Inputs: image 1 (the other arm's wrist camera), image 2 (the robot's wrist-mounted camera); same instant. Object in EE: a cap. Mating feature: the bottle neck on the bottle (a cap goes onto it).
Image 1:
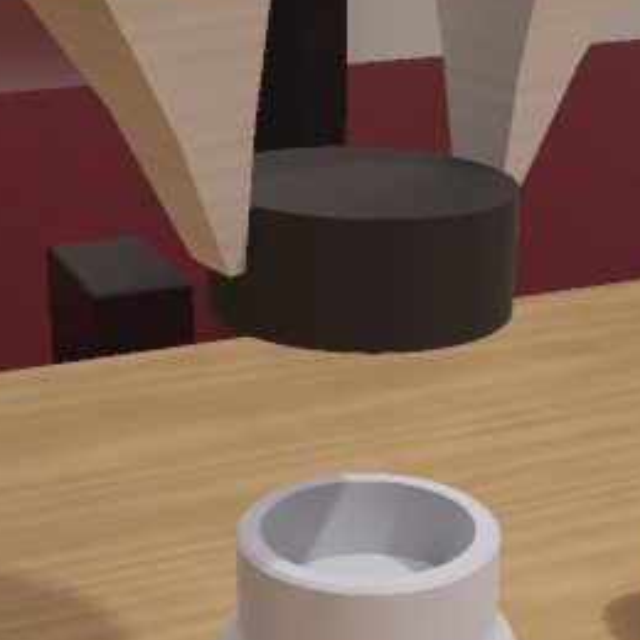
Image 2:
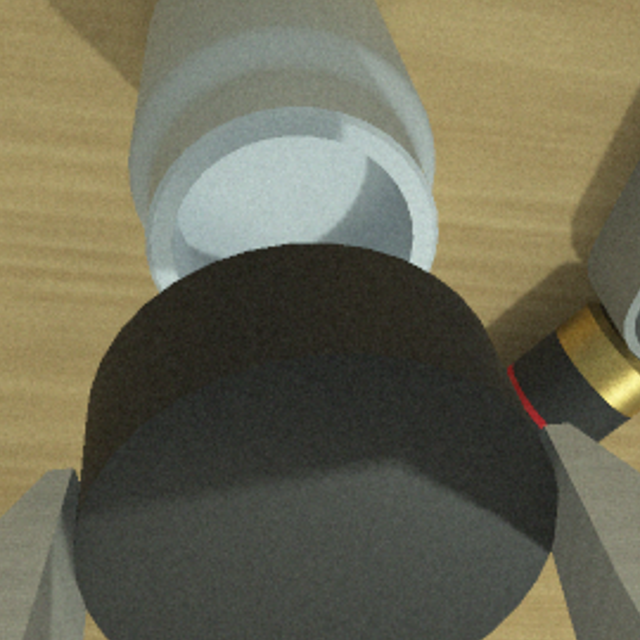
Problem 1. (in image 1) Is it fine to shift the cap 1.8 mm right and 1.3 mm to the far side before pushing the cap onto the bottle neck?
No. Swing the cap's rear end 3 degrees to the near side, pivoting on its leading end. Then make that move, and push it straight on.
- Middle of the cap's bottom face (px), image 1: (358, 305)
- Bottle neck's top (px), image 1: (368, 526)
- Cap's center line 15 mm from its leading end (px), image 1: (361, 211)
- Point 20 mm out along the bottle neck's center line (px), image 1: (369, 415)
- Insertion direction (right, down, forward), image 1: [-0.01, 0.91, 0.41]
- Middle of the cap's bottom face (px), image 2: (298, 422)
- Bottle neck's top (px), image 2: (293, 247)
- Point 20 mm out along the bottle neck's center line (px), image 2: (304, 325)
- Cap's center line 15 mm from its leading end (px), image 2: (315, 516)
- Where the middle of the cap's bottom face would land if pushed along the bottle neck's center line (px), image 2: (278, 248)
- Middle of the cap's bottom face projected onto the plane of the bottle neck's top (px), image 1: (357, 530)
